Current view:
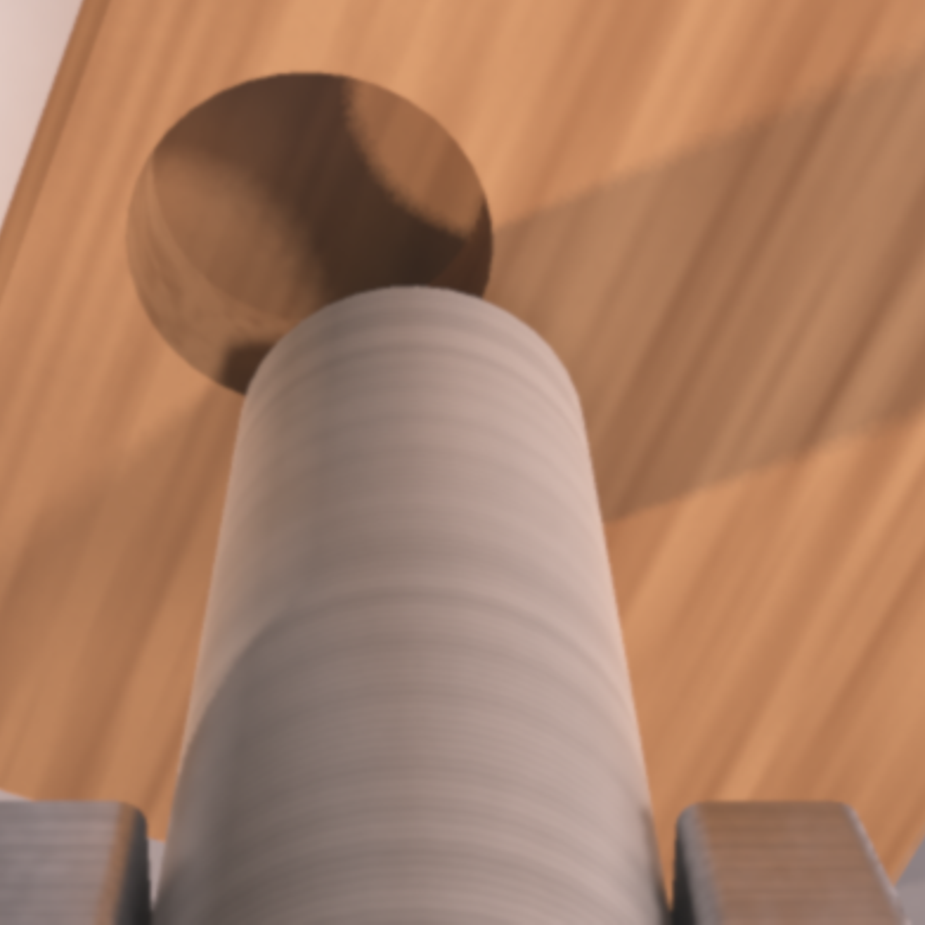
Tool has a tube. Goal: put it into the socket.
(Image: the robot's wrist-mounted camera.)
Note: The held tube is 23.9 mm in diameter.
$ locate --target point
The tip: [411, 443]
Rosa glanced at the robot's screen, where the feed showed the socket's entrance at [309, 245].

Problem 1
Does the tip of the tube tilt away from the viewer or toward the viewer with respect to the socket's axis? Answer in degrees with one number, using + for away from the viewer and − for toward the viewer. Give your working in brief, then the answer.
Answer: If it were straight, the tube would be seen about 31° from end-on
It's seen about 31° from end-on
Its back end leans 31 - 31 = 0°
Answer: 0
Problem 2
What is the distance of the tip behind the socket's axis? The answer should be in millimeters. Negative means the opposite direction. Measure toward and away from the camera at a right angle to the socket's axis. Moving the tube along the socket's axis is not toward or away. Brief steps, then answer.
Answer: Tip at [411, 443], socket at [309, 245]
Gap along the axis ≈ 1.3 mm
Pushed straight in, it lands at [411, 433]
Its miss has a component of 182.6 px away from the viewer
Scale that way ≈ 13.11 px/mm
Offset = 182.6 / 13.11 = 13.9 mm
Answer: 13.9
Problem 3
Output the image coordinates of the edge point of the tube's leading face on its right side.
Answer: [583, 452]
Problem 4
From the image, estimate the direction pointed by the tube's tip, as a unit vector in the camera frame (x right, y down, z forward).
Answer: [0.00, -0.33, 0.95]
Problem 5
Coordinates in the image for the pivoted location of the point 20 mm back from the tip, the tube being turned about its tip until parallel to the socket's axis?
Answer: [411, 620]
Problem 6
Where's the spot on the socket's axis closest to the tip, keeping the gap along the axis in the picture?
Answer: [308, 253]
